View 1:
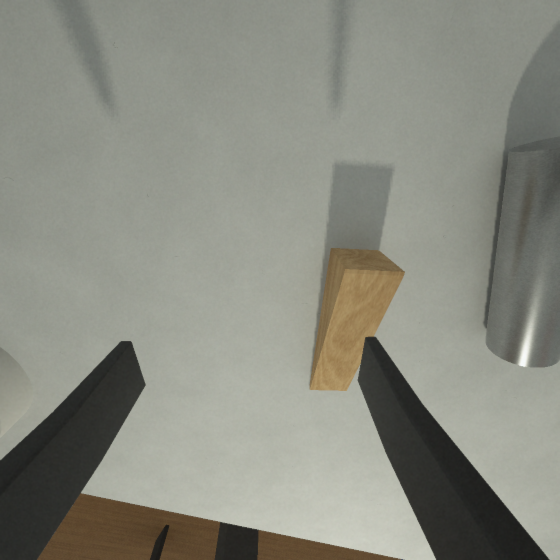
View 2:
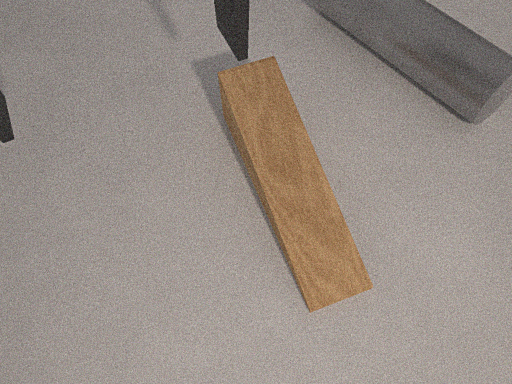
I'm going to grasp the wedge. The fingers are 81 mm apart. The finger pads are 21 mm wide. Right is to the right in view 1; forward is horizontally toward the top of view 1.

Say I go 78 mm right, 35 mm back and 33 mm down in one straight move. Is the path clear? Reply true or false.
true
